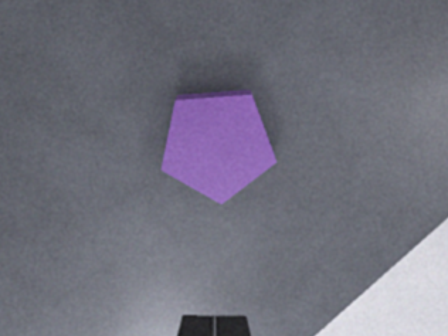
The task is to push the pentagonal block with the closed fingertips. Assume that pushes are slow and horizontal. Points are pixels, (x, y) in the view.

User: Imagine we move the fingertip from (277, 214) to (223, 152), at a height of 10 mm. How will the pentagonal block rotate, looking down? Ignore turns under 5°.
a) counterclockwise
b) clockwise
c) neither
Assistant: c
